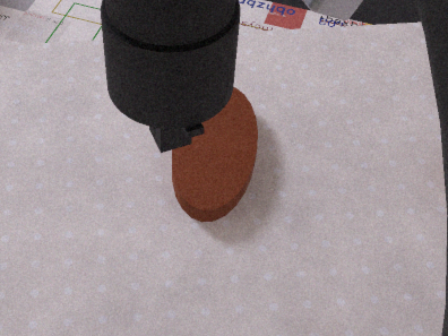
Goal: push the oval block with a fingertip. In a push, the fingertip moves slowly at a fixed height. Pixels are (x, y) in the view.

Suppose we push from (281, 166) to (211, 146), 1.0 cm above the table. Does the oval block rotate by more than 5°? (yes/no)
no

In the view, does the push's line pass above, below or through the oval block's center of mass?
Through it

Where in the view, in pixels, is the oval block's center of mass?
(214, 148)

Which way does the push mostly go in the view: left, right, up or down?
left
